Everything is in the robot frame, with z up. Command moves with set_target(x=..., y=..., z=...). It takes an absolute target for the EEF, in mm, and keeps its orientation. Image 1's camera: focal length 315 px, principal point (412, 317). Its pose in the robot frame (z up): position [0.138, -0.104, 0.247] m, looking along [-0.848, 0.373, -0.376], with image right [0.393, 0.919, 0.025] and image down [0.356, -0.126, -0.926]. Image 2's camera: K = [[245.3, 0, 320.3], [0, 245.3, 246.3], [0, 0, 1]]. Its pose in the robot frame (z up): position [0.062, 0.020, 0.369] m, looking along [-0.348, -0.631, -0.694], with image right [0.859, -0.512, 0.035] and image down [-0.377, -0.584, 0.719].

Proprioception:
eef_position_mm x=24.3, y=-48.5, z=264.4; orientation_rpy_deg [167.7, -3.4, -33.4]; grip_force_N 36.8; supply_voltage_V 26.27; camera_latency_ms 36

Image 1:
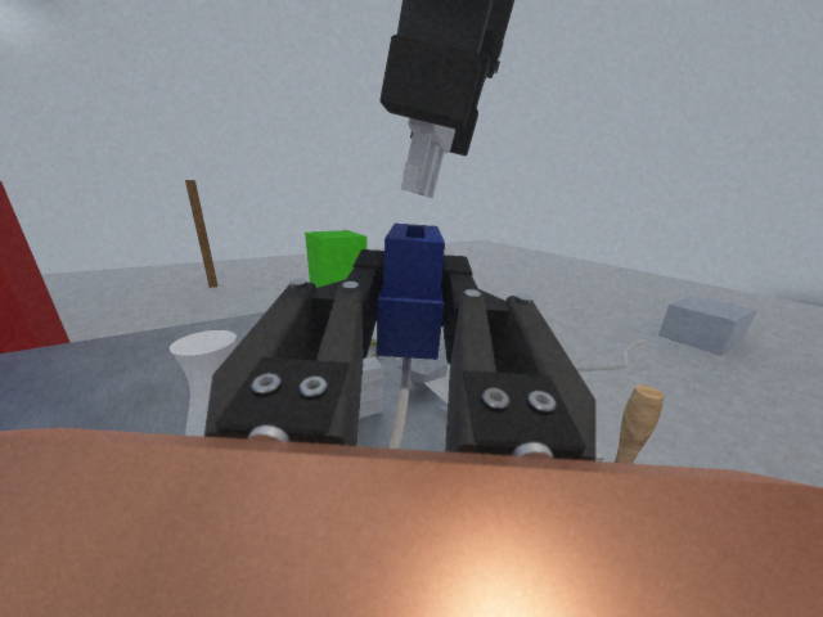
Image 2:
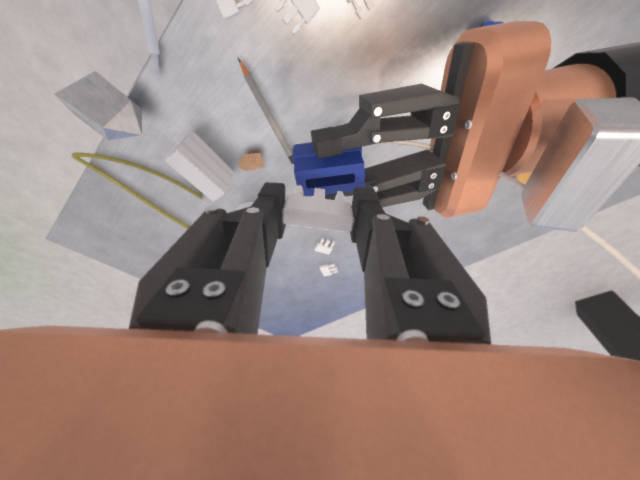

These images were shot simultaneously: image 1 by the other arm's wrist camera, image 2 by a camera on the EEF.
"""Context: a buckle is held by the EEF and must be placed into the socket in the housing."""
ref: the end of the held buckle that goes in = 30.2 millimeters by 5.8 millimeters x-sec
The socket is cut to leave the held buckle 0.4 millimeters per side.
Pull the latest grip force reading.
36.8 N
